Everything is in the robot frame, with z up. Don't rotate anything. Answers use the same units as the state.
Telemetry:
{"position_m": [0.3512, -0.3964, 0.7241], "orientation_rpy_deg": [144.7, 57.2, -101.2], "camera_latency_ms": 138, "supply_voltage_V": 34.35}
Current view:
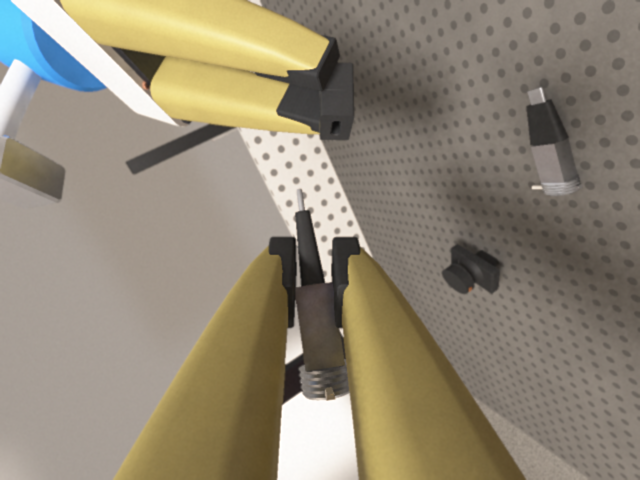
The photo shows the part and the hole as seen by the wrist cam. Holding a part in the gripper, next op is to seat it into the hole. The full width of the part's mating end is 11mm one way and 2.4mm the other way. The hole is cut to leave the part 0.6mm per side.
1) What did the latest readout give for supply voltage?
34.35 V
